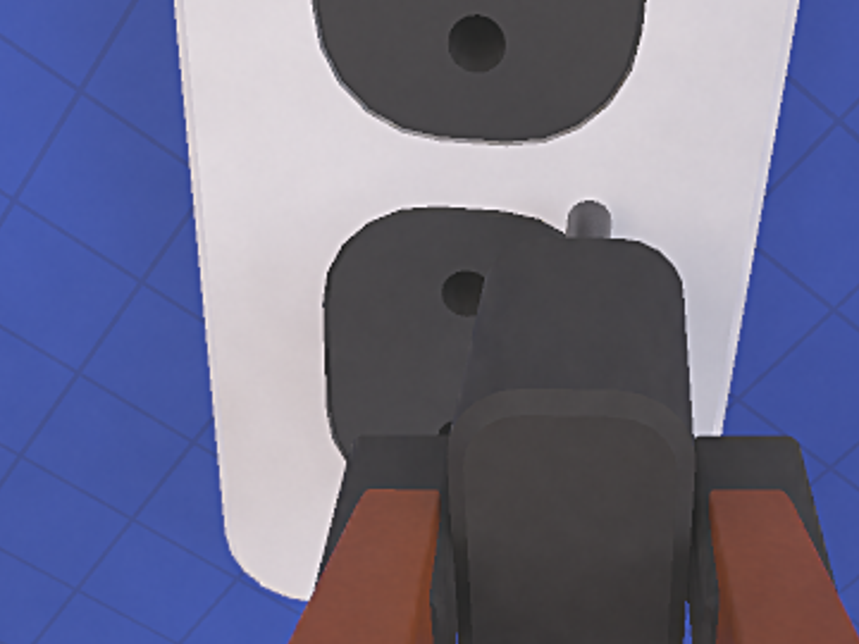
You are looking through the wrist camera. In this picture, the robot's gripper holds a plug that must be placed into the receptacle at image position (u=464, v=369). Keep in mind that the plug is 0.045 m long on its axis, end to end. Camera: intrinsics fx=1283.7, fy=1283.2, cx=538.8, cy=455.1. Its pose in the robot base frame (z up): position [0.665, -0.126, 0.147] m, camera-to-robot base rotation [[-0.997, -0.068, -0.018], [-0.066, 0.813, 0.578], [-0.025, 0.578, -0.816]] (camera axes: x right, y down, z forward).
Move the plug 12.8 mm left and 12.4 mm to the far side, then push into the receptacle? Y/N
No. Tilt the plug's rear end 2° right, pivoting on its tip. Roll it 5° clockwise, as seen from its rear end. Then make that move, and slide it straight in.

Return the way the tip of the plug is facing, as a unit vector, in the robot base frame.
[-0.04, 0.03, -1.00]

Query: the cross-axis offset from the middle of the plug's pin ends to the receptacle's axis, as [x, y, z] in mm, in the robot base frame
[12.8, 12.4, 0.0]

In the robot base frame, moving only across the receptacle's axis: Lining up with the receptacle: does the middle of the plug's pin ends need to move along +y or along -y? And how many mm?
12.4 mm +y
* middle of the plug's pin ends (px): (588, 305)
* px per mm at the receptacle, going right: 9.0
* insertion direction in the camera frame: [0.02, -0.58, 0.82]
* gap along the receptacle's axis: 6.1 mm
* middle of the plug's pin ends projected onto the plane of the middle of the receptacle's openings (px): (588, 278)
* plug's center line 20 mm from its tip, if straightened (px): (590, 413)
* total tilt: 3°
